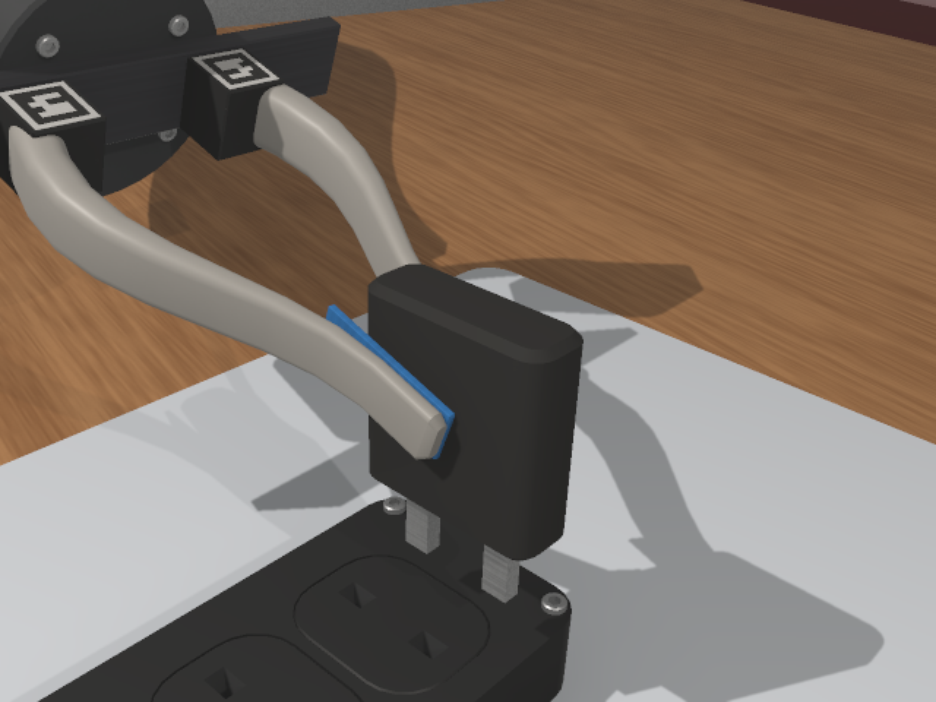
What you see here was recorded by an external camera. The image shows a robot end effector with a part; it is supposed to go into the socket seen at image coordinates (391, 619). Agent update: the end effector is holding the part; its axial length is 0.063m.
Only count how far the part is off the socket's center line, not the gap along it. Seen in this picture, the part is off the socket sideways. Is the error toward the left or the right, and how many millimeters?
Toward the right, 14.4 mm
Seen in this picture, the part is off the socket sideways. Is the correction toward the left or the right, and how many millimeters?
Toward the left, 14.4 mm
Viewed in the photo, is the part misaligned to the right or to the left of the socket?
Right
